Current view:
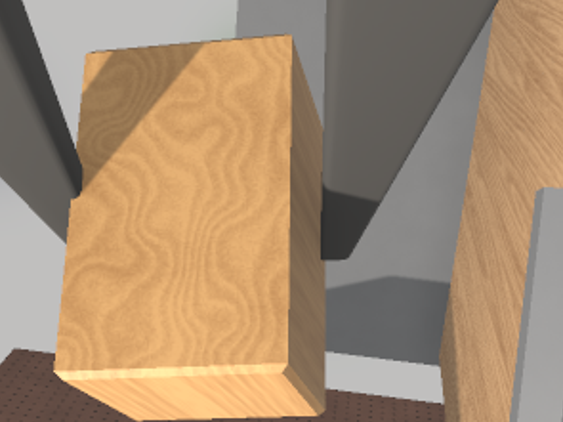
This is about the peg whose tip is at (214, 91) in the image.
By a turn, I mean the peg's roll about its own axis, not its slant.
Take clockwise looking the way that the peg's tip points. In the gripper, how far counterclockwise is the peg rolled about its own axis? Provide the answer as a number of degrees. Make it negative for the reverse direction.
10
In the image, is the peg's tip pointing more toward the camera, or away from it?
Away
